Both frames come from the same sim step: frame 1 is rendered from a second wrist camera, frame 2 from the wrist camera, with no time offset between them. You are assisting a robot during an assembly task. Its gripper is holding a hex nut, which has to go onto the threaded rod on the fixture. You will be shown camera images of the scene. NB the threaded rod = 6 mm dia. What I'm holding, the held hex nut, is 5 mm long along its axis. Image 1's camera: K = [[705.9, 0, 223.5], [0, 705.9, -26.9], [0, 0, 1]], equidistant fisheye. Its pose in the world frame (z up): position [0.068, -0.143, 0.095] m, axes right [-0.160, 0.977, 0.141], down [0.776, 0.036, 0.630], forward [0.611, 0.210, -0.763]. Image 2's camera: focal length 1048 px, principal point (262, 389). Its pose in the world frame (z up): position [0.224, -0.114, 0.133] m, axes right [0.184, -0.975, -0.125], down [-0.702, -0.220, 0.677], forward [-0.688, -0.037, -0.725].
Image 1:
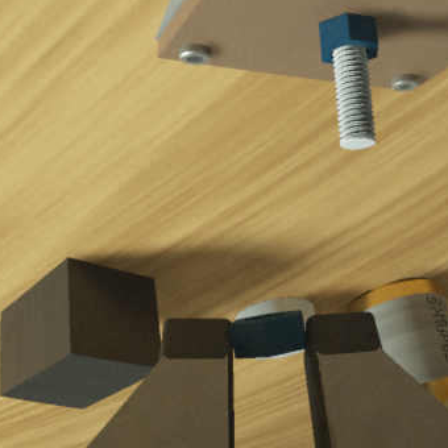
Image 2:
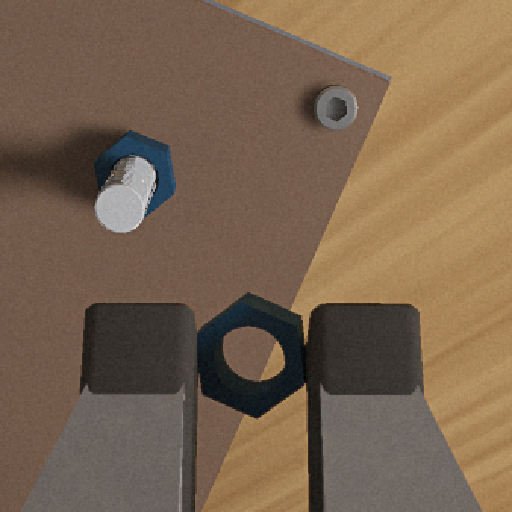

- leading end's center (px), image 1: (266, 316)
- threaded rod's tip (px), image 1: (358, 144)
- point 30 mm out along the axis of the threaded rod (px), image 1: (372, 332)
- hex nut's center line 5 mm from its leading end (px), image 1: (271, 350)
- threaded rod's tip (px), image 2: (119, 209)
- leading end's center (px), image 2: (256, 348)
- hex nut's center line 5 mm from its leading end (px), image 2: (249, 361)
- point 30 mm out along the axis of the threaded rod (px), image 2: (81, 290)
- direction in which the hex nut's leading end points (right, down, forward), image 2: [0.12, -0.28, 0.95]
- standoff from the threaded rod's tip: 2.70 cm
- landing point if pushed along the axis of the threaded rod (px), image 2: (255, 265)
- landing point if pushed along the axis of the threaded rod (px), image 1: (260, 135)
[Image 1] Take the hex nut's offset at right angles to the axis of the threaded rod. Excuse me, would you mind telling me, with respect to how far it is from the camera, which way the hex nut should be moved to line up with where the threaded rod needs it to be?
Farther from the camera
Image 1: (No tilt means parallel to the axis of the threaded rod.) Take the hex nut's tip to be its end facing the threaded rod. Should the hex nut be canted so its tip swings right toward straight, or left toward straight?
Right
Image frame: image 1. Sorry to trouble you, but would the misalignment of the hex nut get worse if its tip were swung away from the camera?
No
